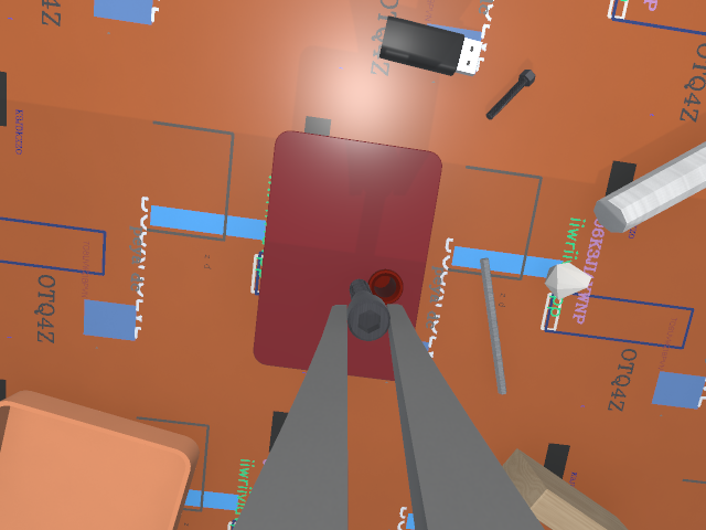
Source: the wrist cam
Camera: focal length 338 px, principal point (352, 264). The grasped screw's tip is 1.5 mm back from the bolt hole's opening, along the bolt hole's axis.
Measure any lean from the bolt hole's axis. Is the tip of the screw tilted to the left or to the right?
The tip is tilted to the left.

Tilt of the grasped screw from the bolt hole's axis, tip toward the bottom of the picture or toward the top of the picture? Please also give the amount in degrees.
Up, 3°

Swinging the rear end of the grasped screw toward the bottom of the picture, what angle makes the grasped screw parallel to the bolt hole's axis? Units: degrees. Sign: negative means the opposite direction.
-3

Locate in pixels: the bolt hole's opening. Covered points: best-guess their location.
(385, 287)

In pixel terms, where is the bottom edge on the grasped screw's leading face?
(359, 297)

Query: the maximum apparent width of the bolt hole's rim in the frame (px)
22 px

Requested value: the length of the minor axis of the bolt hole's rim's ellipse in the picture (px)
22 px

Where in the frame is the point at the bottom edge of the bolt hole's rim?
(385, 298)

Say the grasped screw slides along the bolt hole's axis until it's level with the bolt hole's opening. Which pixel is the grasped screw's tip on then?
(358, 287)
